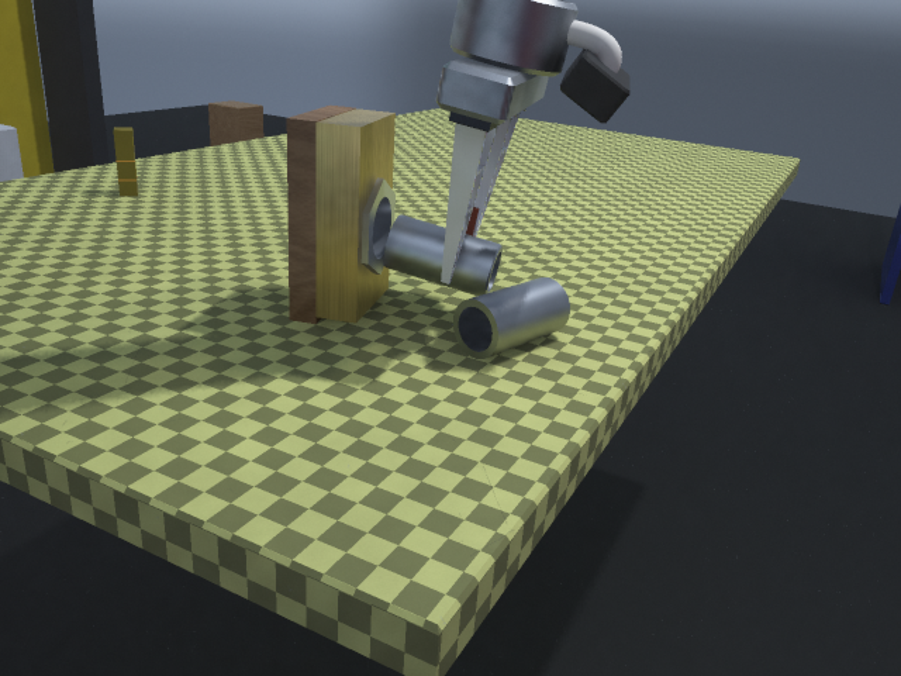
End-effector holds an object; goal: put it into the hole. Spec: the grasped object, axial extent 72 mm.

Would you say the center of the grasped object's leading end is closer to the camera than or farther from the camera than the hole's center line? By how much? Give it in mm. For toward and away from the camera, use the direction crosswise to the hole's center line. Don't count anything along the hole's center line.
Hard to tell from this view: somewhere between 14.0 mm farther and 29.0 mm farther. A closer look or another angle would help.

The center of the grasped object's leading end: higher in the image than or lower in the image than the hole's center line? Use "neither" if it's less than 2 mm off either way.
Lower

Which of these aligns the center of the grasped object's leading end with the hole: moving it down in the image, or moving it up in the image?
Up

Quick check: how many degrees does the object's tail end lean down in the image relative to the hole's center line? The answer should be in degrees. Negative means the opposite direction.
9

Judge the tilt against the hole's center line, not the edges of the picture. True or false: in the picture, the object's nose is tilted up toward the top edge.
True
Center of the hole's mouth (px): [382, 227]
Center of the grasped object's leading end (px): [394, 241]
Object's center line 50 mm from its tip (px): [463, 262]
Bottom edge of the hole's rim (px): [378, 258]
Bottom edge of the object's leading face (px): [386, 267]
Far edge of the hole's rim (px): [390, 229]
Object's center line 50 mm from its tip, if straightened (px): [466, 251]
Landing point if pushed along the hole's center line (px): [388, 240]
